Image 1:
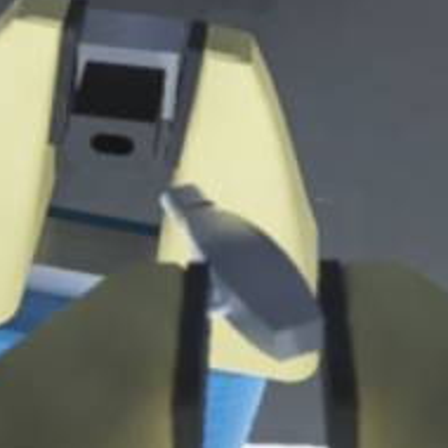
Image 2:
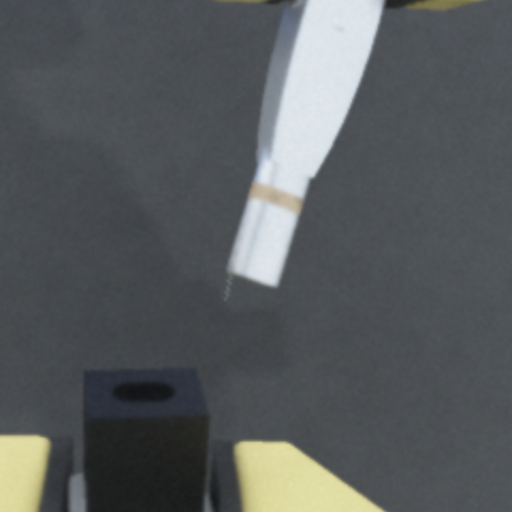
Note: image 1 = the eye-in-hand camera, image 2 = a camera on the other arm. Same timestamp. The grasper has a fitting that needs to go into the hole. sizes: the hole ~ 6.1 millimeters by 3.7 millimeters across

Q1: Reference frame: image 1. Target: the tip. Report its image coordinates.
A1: (181, 195)

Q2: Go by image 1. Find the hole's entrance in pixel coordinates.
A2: (112, 144)

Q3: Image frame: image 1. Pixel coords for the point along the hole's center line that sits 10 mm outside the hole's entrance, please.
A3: (100, 197)

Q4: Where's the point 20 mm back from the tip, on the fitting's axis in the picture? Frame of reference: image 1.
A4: (229, 254)

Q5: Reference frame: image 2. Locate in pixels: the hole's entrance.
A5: (143, 391)

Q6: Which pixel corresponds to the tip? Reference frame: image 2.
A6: (251, 280)

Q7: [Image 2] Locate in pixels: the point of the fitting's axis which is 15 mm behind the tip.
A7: (296, 131)

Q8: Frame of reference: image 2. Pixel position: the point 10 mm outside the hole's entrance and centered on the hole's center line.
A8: (146, 297)

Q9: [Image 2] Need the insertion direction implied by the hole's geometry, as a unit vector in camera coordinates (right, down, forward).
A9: [-0.02, 0.92, 0.39]

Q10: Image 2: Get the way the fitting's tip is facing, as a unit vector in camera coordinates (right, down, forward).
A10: [-0.30, 0.95, -0.10]

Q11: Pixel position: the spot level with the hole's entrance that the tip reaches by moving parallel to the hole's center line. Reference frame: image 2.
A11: (244, 377)

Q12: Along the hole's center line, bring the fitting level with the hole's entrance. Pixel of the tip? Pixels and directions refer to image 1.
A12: (189, 140)

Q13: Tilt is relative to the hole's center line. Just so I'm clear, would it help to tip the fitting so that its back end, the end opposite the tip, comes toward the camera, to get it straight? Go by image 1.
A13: No

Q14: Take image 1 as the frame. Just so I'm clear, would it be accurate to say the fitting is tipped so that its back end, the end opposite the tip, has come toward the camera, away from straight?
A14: Yes

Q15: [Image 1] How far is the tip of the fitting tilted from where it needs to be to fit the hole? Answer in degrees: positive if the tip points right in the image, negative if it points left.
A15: -16°

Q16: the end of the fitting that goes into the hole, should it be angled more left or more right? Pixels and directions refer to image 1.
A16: right

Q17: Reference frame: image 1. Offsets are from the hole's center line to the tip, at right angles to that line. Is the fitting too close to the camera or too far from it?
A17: Too close

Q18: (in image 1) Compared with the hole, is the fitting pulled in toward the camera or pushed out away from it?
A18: Pulled in

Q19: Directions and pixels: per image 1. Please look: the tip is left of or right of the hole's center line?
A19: right

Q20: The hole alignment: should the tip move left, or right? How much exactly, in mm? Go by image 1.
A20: 10 mm left
